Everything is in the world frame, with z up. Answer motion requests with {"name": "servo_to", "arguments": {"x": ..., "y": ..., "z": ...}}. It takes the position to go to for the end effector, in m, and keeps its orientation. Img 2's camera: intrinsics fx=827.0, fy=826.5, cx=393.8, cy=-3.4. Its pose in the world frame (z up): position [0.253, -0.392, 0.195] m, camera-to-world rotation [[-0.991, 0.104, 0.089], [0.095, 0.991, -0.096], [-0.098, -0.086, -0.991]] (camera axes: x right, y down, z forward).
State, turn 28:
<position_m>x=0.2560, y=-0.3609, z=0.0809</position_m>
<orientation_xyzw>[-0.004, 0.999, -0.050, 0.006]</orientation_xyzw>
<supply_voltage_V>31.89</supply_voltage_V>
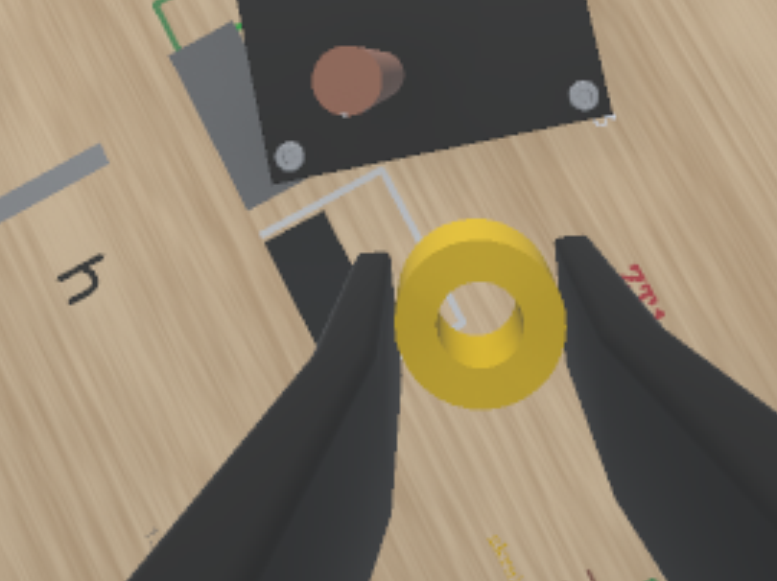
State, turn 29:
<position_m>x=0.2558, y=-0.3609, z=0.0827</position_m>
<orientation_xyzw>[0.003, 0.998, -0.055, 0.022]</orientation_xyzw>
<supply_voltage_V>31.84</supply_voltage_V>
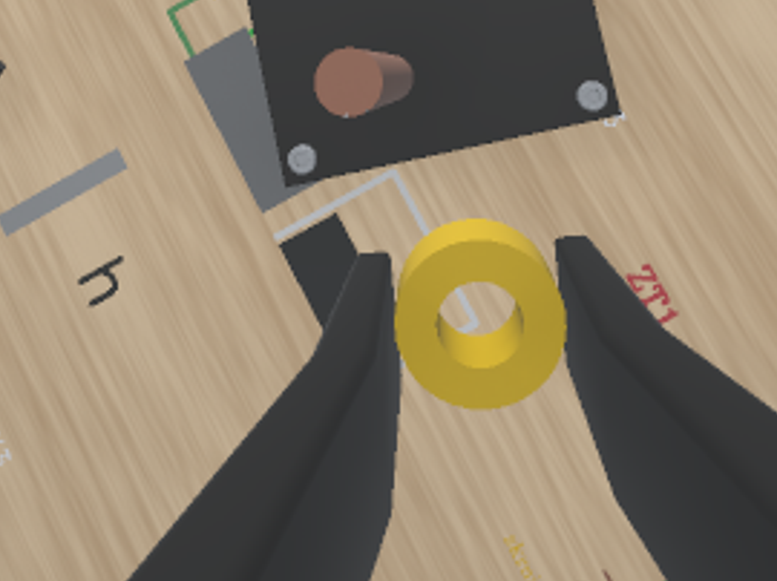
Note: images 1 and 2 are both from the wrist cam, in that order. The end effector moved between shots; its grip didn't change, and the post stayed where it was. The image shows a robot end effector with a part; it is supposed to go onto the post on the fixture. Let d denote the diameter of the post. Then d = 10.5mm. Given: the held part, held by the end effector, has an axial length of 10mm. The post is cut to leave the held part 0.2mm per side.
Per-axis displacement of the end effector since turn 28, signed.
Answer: x=-0.0002, y=0.0000, z=0.0018
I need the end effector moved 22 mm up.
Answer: {"name": "servo_to", "arguments": {"x": 0.2558, "y": -0.3609, "z": 0.1047}}
